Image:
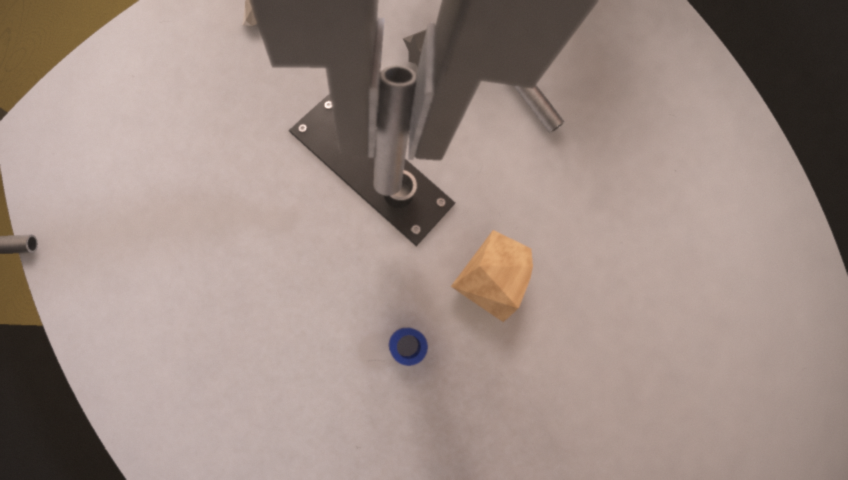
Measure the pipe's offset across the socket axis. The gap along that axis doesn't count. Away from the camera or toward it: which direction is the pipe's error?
Toward the camera.
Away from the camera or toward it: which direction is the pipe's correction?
Away from the camera.
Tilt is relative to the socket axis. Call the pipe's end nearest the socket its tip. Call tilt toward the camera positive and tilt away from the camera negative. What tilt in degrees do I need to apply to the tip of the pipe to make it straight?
-19°
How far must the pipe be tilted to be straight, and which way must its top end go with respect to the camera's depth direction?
19 degrees, top end toward the camera
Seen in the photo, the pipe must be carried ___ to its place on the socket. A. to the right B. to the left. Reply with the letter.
A
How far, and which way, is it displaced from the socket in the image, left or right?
5 mm left
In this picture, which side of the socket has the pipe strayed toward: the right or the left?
It has strayed toward the left.
